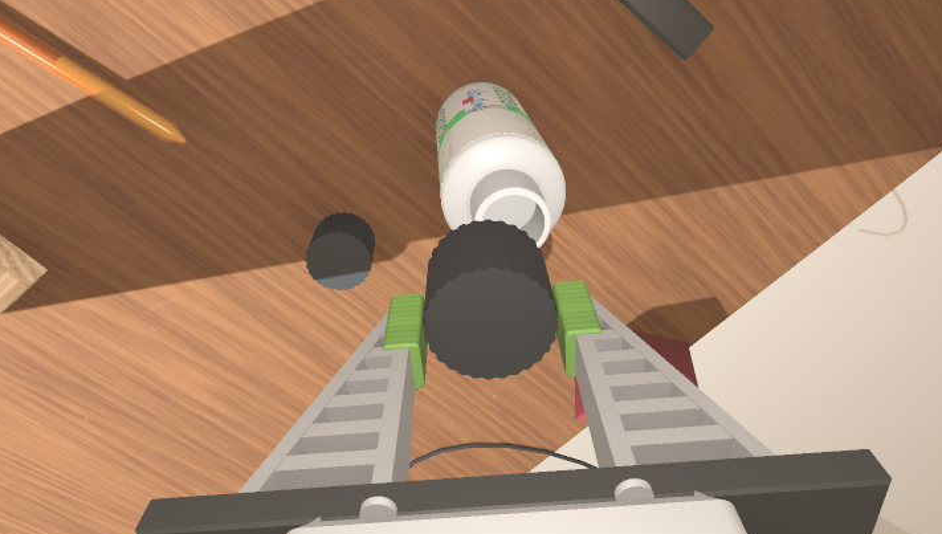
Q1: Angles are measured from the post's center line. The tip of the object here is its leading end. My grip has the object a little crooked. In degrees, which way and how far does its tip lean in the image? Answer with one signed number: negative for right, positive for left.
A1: -3°

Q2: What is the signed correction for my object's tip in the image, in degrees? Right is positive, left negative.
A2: -3°

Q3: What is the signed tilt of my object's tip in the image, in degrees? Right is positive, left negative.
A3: 3°

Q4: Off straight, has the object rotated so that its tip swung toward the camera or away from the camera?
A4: Toward the camera

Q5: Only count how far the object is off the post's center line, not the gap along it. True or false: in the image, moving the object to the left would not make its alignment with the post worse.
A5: False
